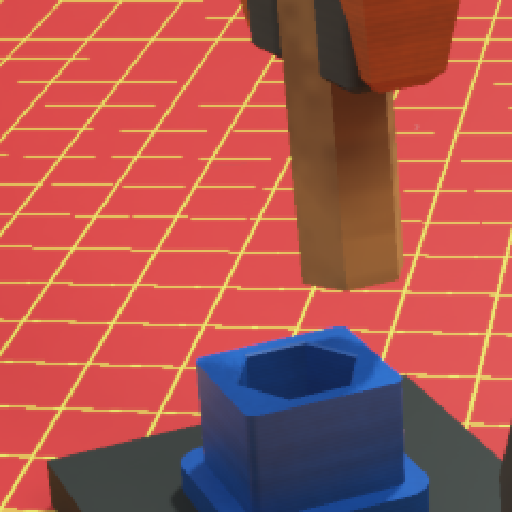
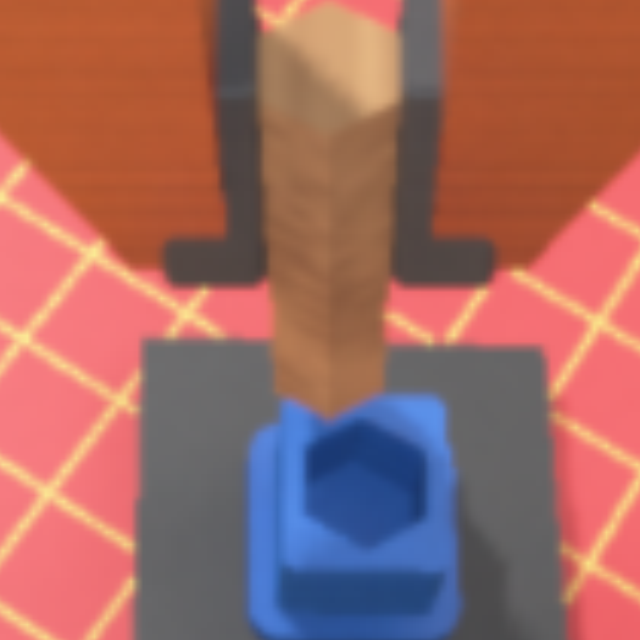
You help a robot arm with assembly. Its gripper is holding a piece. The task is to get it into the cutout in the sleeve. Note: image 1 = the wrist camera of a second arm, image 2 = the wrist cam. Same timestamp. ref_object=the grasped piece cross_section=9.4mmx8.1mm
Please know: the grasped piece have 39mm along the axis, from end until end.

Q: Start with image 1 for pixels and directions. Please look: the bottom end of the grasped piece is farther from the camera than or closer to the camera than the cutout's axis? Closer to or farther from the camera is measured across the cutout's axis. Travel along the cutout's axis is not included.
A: farther
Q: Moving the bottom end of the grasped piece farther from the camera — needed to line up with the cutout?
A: no
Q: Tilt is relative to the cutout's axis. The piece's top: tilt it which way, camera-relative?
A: Toward the camera.
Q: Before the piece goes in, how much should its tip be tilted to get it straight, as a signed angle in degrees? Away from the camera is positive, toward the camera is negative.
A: +5°
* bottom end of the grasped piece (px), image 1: (353, 272)
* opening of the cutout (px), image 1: (297, 369)
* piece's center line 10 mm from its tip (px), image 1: (344, 157)
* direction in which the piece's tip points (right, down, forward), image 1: [0.10, 0.90, 0.42]
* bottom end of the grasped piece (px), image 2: (329, 362)
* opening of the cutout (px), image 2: (365, 481)
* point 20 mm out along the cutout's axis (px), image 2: (396, 364)
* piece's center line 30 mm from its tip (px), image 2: (329, 150)
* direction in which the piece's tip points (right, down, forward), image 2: [0.00, 0.49, 0.87]
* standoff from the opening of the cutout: 6.1 mm
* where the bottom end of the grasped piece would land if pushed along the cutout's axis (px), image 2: (322, 397)
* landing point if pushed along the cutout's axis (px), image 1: (355, 338)
